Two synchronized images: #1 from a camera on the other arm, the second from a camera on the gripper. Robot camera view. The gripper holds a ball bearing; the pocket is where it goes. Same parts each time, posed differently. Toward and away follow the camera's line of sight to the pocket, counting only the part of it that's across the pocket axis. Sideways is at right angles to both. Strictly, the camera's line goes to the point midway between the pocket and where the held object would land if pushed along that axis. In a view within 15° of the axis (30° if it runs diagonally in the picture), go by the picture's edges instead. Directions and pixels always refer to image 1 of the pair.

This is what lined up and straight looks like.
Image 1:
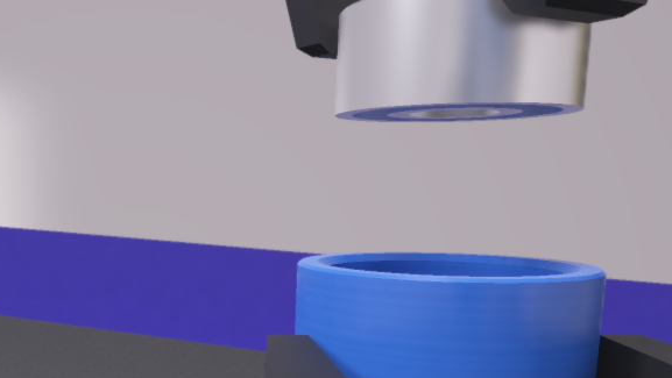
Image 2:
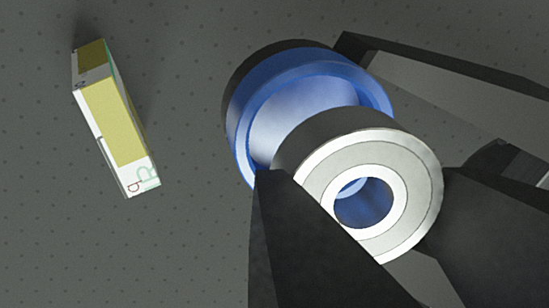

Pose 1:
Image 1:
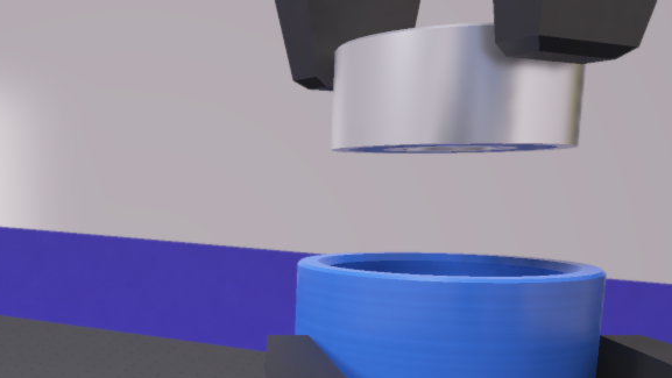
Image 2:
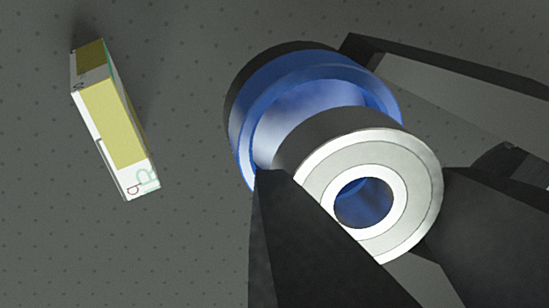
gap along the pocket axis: 14.8 mm

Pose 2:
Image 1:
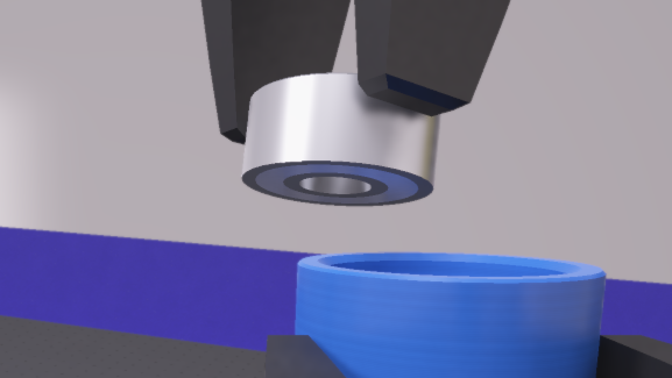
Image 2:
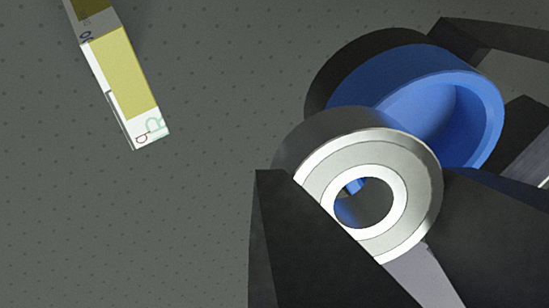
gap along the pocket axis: 10.1 mm

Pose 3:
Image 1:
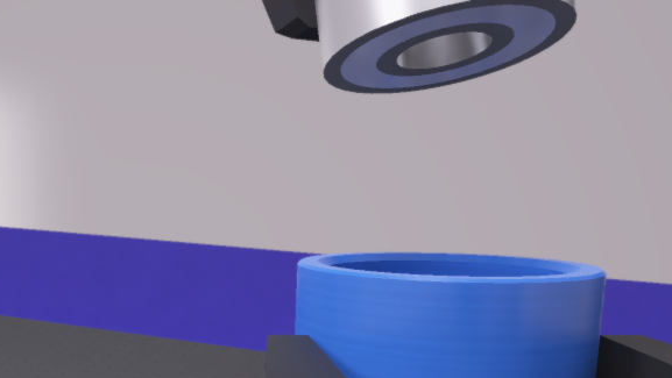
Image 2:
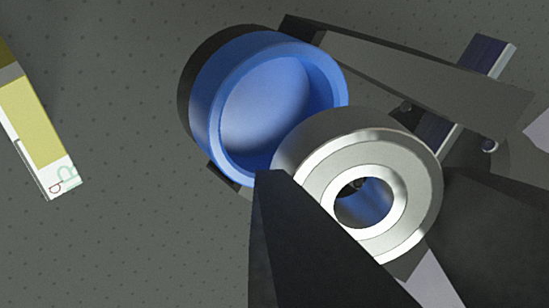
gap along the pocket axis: 26.7 mm

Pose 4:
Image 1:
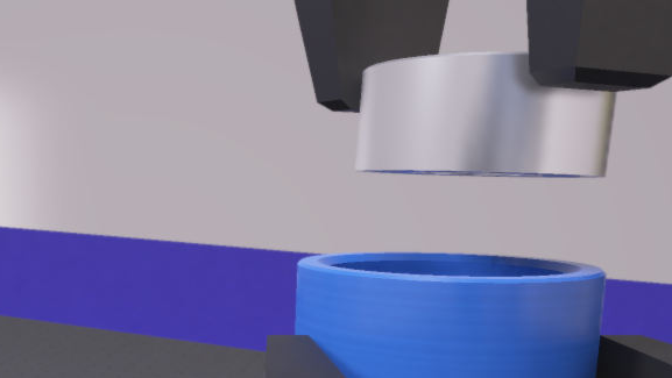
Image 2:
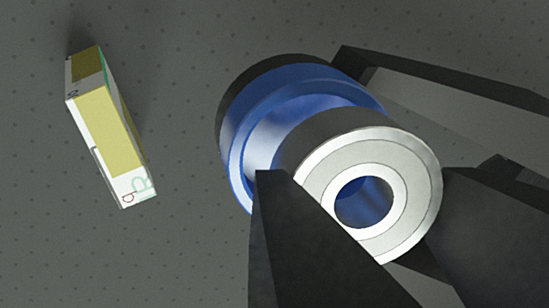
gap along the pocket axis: 11.6 mm
